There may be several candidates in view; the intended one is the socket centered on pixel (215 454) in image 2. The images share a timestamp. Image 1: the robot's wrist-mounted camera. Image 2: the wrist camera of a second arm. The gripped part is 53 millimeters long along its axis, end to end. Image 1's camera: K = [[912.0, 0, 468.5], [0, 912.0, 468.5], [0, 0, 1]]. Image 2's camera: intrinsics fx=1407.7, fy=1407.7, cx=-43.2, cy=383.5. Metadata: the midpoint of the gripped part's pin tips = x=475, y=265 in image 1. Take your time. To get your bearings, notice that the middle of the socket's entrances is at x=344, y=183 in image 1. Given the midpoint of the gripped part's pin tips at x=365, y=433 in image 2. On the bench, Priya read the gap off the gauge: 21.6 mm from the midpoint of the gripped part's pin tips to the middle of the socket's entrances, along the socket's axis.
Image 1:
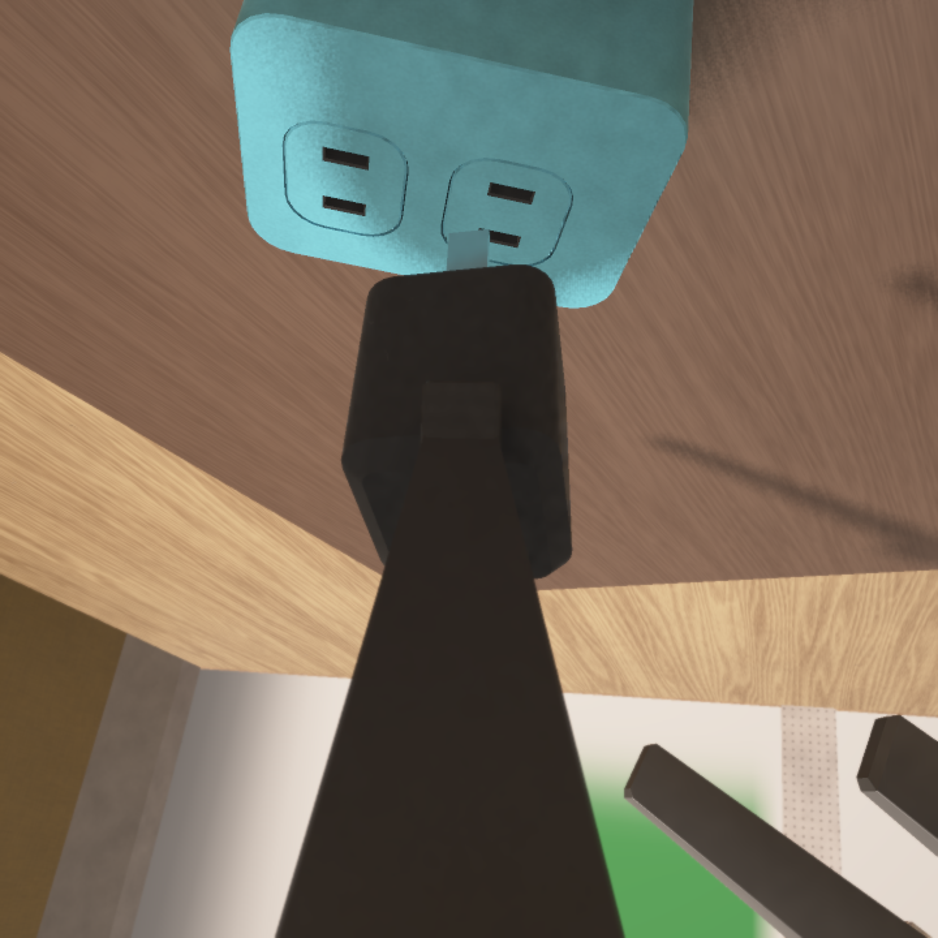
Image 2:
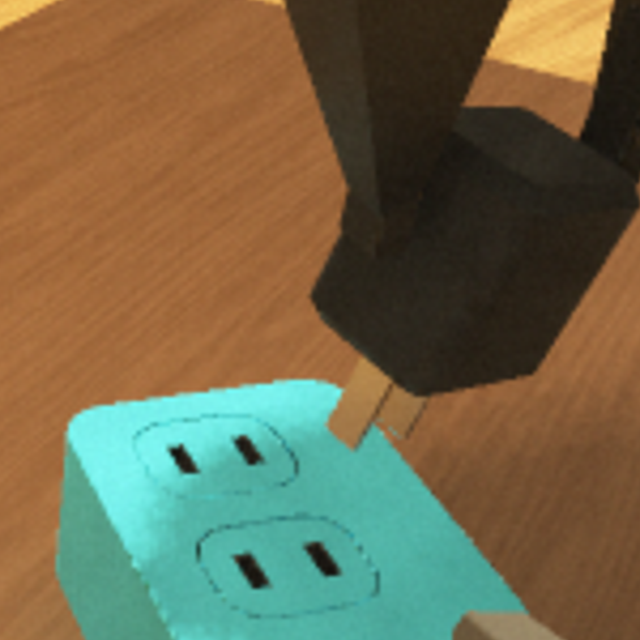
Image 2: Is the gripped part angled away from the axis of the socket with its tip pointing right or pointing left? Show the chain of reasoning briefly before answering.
Tip at x=365, y=433
50 mm back along its center line: x=519, y=160
If it were straight, that would be at x=434, y=149
The difference has a component of 89.0 px right
At about 7.48 px/mm, that's 89.0 / 7.48 = 11.9 mm
Its back end leans asin(11.9 / 50) = 14° that way, so its tip points left
Final answer: Left

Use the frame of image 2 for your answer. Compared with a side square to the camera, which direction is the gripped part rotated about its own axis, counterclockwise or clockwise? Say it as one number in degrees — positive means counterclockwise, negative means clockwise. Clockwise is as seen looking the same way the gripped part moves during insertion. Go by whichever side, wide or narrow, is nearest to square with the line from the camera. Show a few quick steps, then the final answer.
Across its tip, its midline runs from x=352, y=421 to x=379, y=446
Square to the camera, that would run from x=347, y=424 to x=383, y=443
So it's rolled about 28° clockwise
Final answer: -28

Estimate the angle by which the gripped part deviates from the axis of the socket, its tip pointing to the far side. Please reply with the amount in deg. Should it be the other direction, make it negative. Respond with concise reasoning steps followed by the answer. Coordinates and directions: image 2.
If it were straight, the gripped part would be seen about 55° from end-on
It's seen about 61° from end-on
Its back end leans 61 - 55 = 6° to the far side, so its tip points to the near side
Final answer: -6

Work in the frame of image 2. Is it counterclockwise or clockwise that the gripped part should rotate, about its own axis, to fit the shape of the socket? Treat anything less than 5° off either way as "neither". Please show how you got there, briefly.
Across its tip, its midline runs from x=352, y=421 to x=379, y=446
Matched to the socket, that would run from x=356, y=421 to x=374, y=446
So it's rolled about 19° counterclockwise
Final answer: Clockwise

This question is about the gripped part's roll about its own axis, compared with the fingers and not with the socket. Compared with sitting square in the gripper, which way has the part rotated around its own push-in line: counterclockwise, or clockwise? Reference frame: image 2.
It has rotated counterclockwise, by 10 degrees.

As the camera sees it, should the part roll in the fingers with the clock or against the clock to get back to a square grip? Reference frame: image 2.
with the clock

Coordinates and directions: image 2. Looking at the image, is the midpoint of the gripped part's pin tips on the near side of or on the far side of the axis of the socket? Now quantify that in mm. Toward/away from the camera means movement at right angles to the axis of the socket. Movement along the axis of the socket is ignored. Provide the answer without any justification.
Near side, 15.2 mm

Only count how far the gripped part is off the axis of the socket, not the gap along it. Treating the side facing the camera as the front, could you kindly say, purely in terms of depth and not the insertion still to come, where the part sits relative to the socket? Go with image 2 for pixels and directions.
In front of it
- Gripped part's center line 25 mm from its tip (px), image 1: x=470, y=374
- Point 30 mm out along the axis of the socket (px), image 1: x=311, y=318
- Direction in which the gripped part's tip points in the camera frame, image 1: [0.04, -0.78, 0.62]
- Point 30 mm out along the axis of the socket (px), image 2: x=238, y=315
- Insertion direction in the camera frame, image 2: [-0.02, 0.82, 0.58]
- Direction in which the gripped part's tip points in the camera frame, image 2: [-0.27, 0.79, 0.55]
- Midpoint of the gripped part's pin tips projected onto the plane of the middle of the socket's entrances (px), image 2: x=341, y=535
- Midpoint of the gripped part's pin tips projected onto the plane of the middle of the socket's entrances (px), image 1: x=491, y=165
